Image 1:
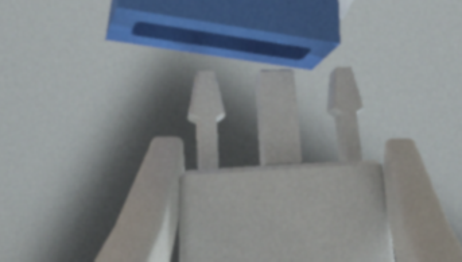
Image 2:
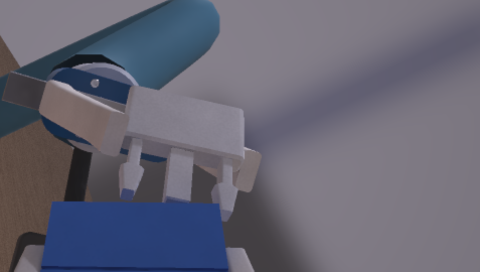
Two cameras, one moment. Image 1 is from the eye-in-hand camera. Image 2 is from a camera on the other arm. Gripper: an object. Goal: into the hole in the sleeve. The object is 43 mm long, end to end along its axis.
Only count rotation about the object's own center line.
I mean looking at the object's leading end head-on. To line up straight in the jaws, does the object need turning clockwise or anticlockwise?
clockwise
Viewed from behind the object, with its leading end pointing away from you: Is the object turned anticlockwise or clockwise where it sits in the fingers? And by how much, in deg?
11° clockwise
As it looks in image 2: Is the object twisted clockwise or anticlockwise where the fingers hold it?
anticlockwise
